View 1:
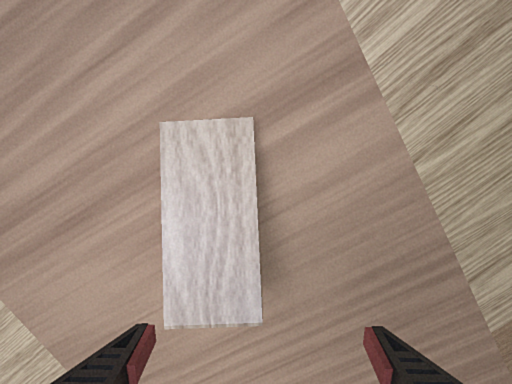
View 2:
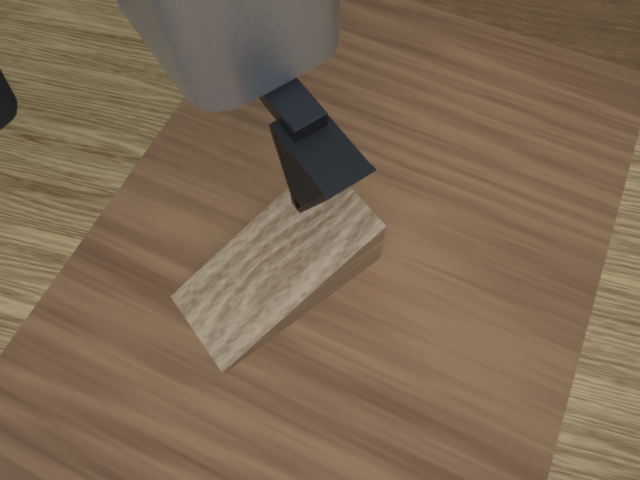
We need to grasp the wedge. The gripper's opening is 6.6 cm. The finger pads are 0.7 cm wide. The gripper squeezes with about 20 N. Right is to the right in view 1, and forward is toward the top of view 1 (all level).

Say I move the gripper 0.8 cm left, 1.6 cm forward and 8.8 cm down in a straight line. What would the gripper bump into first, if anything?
The wedge
